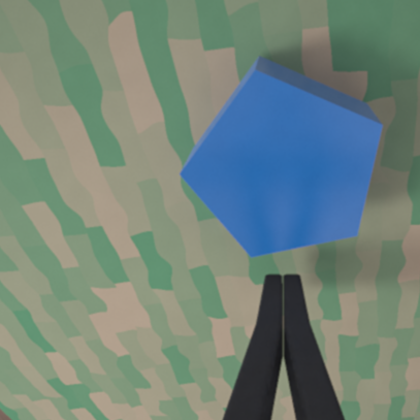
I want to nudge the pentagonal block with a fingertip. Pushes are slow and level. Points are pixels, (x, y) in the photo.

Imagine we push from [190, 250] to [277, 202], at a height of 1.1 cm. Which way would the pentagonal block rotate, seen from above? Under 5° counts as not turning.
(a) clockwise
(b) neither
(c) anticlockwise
c
